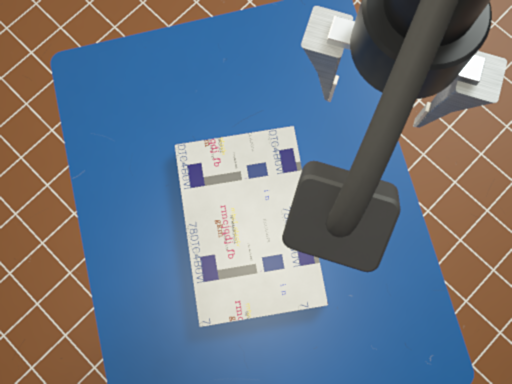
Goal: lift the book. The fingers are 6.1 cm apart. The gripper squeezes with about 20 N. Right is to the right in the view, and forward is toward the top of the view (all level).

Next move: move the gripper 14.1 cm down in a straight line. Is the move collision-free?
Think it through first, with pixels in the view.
Path of the gripper's tip: (372, 110) to (343, 164)
Height above the table: 17.6 cm to 3.5 cm
Nothing is in the way.
Answer: Yes.
